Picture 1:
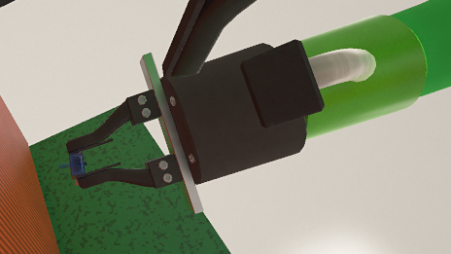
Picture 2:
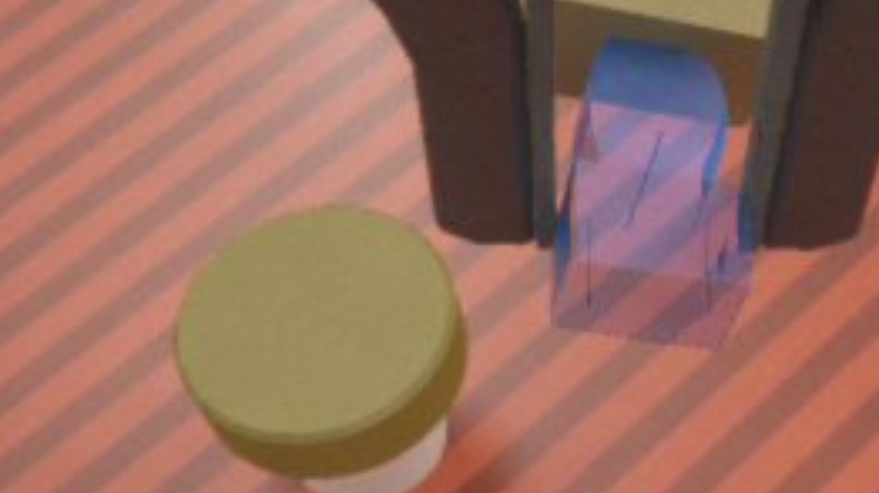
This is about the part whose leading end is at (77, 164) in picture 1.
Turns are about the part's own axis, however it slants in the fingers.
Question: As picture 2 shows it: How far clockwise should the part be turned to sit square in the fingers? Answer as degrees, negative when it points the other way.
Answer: -12
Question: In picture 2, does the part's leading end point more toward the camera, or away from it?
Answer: toward
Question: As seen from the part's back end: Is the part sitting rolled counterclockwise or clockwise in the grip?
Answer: counterclockwise
